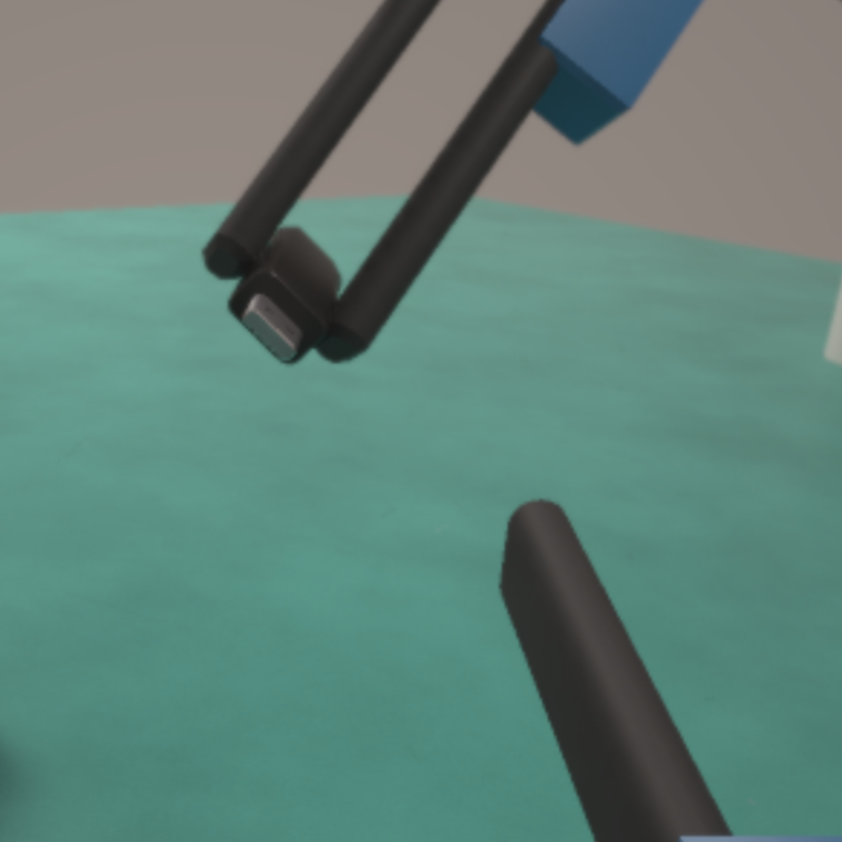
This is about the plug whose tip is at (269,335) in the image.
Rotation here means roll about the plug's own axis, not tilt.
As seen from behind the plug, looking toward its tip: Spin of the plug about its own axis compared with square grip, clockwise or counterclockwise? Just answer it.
counterclockwise

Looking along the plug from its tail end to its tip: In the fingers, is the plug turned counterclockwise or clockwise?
counterclockwise

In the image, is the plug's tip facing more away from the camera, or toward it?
toward
